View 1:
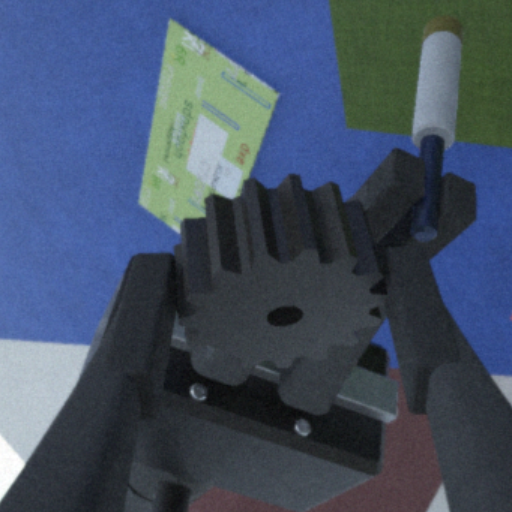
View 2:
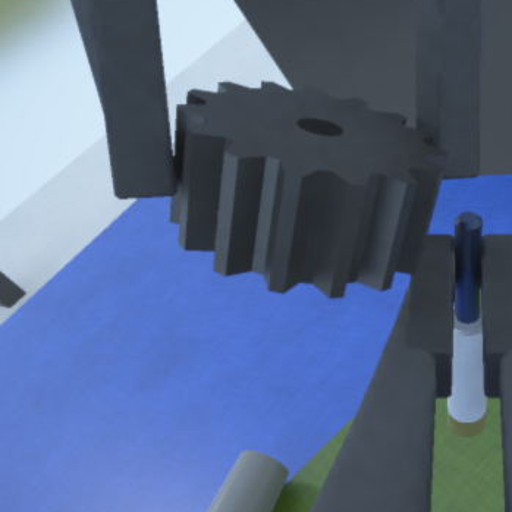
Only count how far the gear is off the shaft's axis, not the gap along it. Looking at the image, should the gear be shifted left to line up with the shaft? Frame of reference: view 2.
No
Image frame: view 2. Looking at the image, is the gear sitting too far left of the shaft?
Yes
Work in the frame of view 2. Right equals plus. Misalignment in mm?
-28.5 mm
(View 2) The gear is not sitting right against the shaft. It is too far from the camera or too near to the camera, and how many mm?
Too near to the camera, by 8.8 mm.
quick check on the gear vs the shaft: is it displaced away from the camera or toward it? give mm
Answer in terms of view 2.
toward the camera, 8.8 mm
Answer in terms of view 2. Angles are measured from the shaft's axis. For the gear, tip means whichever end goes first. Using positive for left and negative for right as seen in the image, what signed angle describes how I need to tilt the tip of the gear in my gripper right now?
-16°
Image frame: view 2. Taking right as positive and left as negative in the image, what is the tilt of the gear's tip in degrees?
-16°
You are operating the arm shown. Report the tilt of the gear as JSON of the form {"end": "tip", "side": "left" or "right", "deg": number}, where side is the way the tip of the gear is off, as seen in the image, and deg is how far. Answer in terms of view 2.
{"end": "tip", "side": "left", "deg": 16}
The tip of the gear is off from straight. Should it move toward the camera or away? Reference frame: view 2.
away
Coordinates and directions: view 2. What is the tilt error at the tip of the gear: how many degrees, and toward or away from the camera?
11° toward the camera
